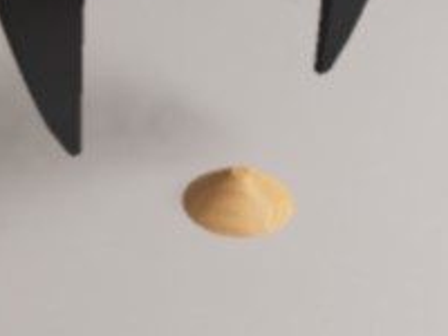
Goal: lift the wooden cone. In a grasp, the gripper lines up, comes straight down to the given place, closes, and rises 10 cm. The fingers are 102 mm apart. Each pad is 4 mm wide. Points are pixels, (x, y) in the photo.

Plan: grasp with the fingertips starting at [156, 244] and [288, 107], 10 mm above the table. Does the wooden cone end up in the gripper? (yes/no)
no
